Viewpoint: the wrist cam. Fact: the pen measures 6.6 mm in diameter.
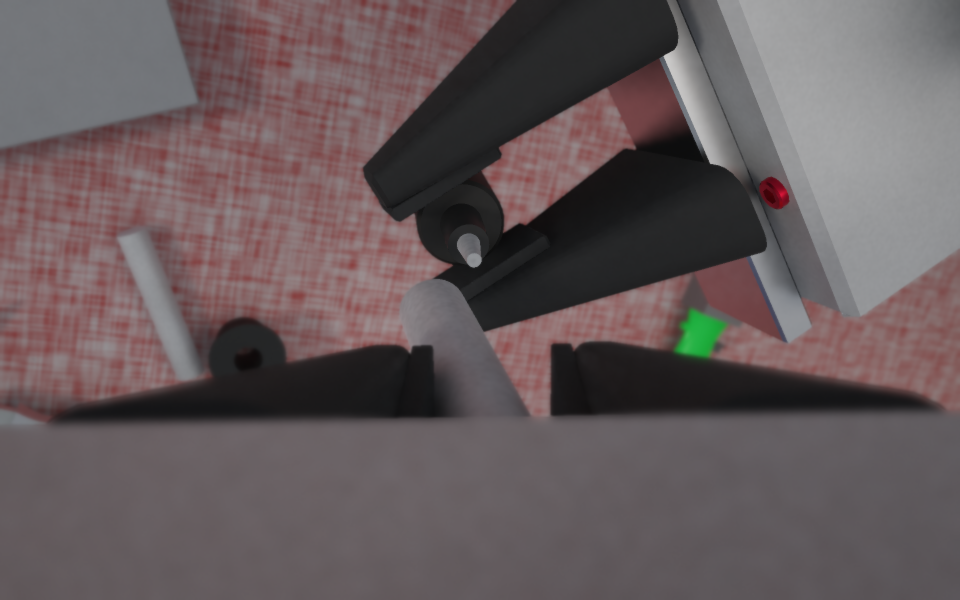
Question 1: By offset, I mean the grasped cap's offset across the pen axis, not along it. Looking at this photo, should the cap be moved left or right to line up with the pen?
It should be moved right.

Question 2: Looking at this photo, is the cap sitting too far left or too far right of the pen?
It's sitting too far left.

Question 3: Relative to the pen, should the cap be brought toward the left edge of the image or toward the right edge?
It should be brought toward the right edge.

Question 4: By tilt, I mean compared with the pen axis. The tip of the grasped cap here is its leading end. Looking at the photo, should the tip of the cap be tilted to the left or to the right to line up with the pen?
To the right.

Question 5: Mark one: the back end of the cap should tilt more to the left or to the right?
left

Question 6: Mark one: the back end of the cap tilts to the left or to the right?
right

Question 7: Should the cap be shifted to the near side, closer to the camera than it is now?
Yes

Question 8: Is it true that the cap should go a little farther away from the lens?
No

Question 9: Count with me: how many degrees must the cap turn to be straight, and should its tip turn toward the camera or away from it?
4 degrees, away from the camera.

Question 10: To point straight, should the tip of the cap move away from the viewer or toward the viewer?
away

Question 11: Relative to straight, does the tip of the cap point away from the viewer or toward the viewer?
toward
